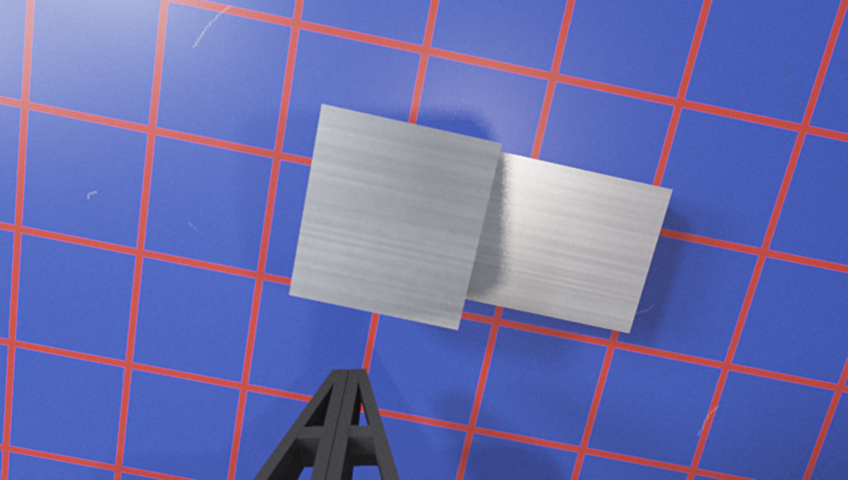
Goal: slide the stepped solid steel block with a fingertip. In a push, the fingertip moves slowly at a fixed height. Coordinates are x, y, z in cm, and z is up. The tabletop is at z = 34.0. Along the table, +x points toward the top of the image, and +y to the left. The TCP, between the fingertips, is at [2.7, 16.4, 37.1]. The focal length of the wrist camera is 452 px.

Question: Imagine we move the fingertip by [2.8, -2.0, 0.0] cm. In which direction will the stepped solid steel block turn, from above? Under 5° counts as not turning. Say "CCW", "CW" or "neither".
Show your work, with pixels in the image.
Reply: The push goes from [350, 379] to [435, 265].
In the image, it goes mostly up.
The center of mass is at [456, 221]. Projected to the push's height, it's at [460, 228].
The push's line passes through the center of mass.
Pushing up, through the center of mass, slides it with almost no turn.
Answer: neither

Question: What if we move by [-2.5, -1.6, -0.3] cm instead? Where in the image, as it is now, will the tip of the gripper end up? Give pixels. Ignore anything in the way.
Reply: [417, 465]
